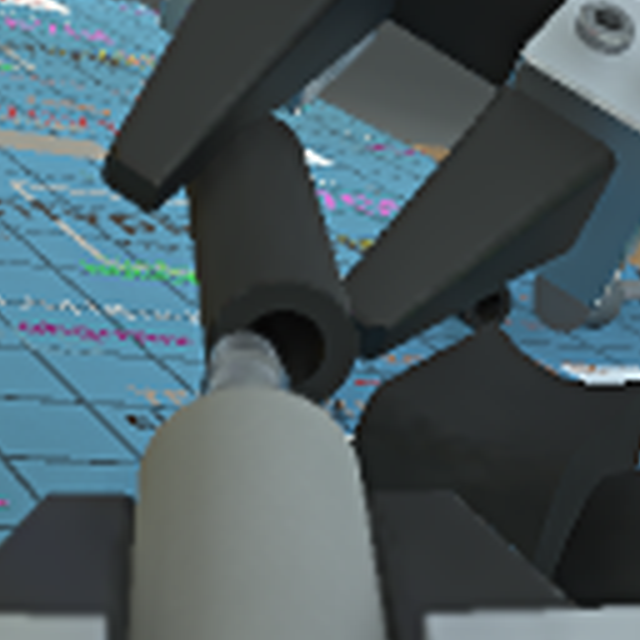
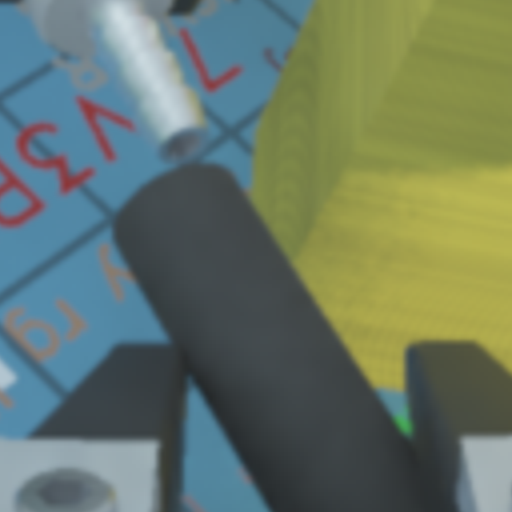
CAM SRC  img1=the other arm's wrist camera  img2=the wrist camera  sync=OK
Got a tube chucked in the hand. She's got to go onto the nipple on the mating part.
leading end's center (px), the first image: (281,349)
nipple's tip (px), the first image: (242,363)
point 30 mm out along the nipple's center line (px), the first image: (235,216)
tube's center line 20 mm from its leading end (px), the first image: (261,246)
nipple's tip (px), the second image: (184,145)
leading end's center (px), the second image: (173,208)
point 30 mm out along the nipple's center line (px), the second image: (340,427)
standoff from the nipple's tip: 5.8 mm
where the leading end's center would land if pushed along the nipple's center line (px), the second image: (147,158)
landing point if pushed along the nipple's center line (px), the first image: (284,383)
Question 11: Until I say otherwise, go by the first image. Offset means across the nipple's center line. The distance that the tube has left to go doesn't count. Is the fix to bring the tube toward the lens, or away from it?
Toward the lens, 1.8 mm.
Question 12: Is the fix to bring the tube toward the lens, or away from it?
Toward the lens, 1.8 mm.
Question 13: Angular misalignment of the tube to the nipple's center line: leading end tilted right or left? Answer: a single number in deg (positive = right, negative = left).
3
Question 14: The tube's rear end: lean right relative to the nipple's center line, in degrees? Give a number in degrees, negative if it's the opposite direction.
-3
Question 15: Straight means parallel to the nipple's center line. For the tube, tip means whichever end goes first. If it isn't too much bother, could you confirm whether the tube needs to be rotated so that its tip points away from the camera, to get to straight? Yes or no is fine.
No
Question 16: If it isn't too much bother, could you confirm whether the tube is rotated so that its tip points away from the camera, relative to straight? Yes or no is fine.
Yes
